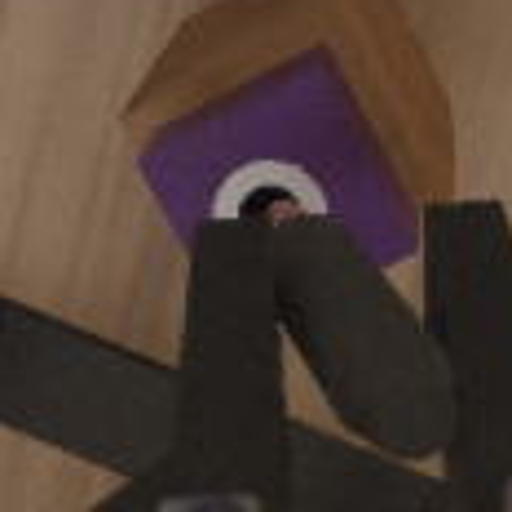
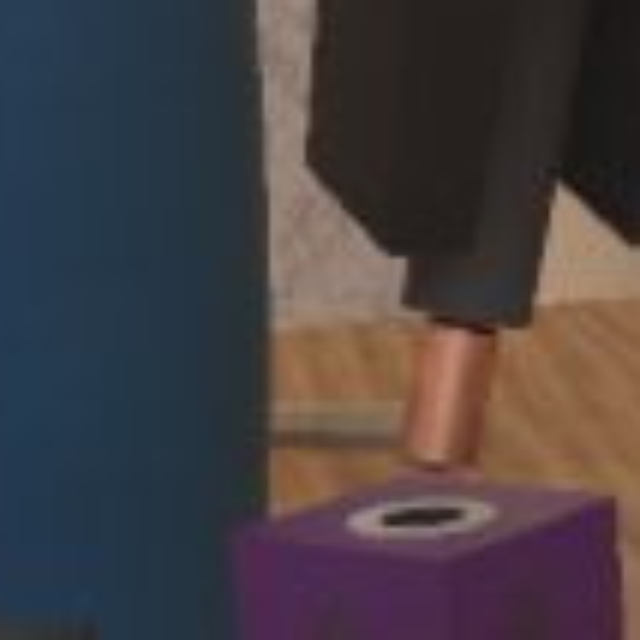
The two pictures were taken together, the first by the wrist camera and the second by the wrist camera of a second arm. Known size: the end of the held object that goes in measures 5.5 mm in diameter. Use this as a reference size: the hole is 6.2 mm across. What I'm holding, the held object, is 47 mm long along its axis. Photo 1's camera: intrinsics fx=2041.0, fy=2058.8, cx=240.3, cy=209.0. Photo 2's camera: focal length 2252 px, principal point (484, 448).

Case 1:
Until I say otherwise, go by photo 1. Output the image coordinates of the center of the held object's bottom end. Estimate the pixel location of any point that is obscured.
(282, 227)

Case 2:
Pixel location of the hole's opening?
(270, 216)

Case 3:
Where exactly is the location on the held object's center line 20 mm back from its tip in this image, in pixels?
(330, 297)

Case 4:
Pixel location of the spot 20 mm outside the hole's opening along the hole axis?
(251, 283)

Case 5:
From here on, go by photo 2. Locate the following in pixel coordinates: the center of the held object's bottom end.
(436, 470)

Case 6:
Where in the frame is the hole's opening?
(422, 517)

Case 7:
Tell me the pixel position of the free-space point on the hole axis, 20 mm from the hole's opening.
(398, 237)

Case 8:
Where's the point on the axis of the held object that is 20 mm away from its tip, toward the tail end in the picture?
(488, 191)

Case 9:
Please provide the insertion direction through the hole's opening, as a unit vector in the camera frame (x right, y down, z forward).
[0.08, 0.98, 0.20]

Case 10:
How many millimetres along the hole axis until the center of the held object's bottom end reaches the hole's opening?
3 mm

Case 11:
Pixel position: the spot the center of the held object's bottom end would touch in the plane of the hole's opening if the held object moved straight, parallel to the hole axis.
(440, 514)

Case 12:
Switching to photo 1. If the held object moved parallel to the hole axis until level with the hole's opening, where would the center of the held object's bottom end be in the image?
(284, 217)

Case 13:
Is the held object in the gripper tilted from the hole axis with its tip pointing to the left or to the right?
Left
